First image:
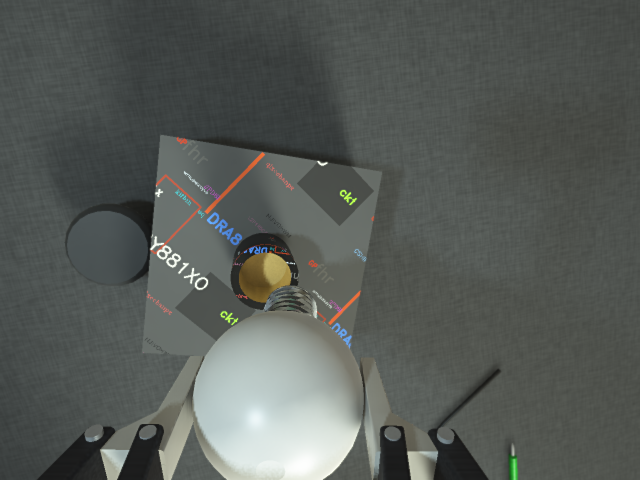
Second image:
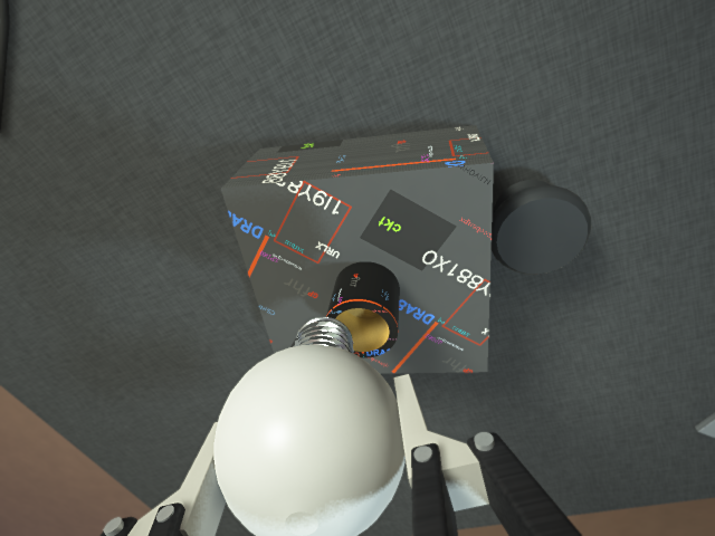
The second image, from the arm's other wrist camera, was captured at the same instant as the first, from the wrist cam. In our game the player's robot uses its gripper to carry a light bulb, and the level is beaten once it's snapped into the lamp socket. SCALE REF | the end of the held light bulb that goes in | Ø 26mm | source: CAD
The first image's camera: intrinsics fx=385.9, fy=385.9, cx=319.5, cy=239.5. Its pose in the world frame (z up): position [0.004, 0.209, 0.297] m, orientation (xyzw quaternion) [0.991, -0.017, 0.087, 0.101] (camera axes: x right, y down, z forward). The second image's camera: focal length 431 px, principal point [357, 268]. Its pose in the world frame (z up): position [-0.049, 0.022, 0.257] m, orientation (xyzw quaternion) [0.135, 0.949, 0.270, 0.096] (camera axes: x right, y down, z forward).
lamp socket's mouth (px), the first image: [265, 277]
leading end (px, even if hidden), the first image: [291, 306]
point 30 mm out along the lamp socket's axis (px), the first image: [267, 297]
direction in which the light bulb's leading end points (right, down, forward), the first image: [-0.01, -0.36, 0.93]
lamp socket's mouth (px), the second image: [360, 330]
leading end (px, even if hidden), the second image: [324, 341]
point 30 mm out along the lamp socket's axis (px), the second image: [353, 377]
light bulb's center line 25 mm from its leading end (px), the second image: [320, 374]
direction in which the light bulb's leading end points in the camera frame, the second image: [-0.01, -0.36, 0.93]
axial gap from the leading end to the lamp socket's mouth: 16 mm
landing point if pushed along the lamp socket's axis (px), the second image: [330, 317]
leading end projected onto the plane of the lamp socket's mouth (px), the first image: [287, 295]

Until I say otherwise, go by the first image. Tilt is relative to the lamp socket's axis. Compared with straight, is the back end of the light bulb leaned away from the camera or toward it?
Away from the camera

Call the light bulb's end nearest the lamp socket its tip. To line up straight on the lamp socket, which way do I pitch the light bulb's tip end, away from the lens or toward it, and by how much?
Away from the lens, 8°

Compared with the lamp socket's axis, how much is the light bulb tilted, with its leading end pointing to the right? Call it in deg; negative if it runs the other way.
+11

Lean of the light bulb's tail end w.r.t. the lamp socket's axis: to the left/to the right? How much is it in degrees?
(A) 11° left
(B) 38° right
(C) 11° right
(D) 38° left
A

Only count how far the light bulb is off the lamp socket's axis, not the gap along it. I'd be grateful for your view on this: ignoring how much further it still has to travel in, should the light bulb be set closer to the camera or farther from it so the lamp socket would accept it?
closer
